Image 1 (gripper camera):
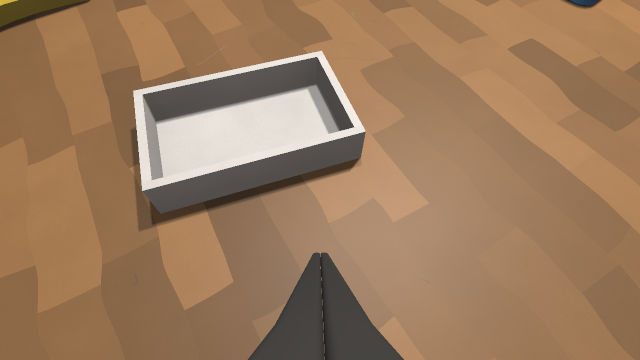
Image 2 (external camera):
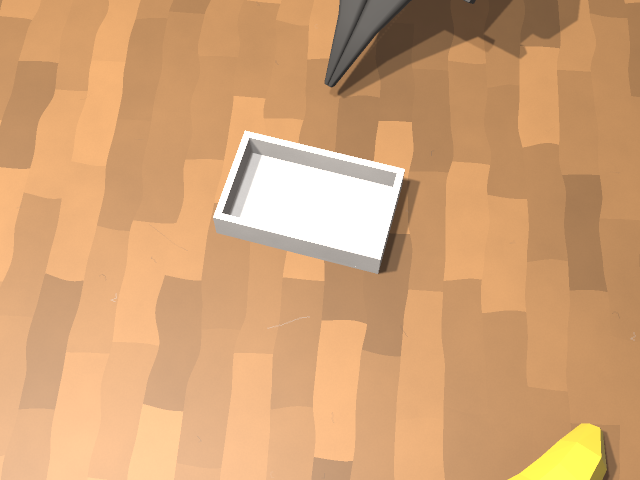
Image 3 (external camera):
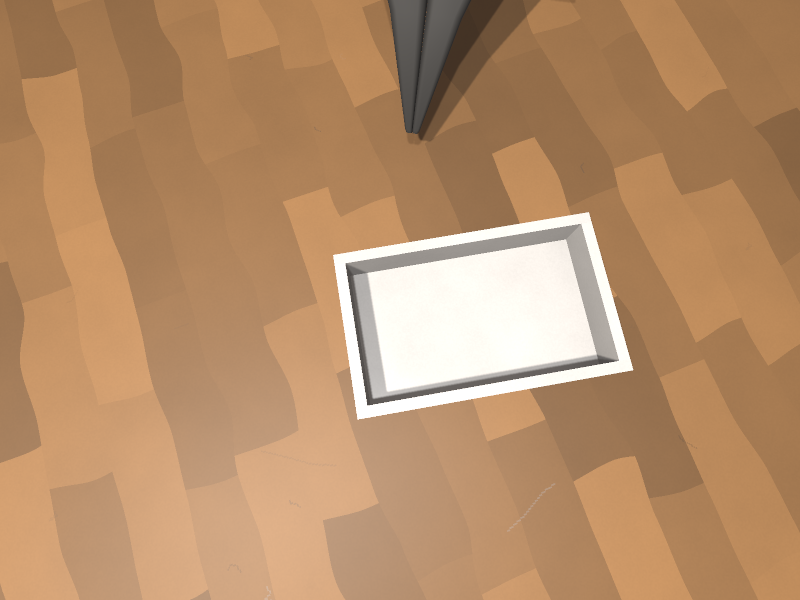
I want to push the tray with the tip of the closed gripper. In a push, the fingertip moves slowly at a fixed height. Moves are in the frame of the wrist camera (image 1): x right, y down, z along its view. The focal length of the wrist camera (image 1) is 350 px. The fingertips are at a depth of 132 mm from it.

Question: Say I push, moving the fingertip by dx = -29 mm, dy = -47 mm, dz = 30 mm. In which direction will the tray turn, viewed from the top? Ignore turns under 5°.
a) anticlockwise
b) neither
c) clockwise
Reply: b

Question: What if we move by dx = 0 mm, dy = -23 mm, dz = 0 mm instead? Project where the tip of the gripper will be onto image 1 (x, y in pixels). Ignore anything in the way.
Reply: [320, 198]

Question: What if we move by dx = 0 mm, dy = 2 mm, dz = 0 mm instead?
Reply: [320, 263]

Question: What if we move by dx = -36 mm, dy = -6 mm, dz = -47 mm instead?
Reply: [172, 277]

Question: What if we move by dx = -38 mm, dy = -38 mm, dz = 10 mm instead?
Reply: [227, 159]
